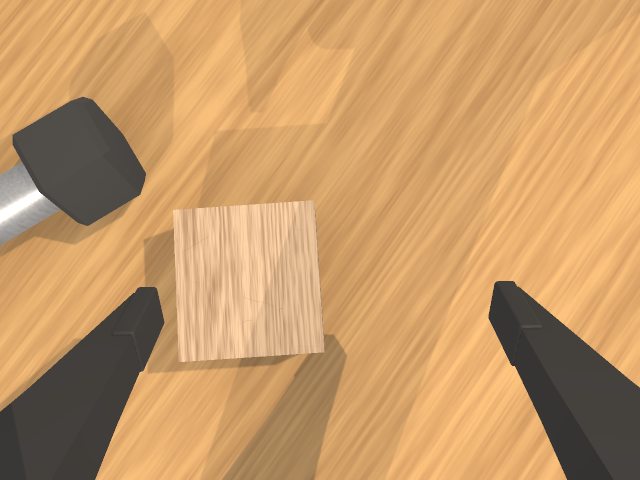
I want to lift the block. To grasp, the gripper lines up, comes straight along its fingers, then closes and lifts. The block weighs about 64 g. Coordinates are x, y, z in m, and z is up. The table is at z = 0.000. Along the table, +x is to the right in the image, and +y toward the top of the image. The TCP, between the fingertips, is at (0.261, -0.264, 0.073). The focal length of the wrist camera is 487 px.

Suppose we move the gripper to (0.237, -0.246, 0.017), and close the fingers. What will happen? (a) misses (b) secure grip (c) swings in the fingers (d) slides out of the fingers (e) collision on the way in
b
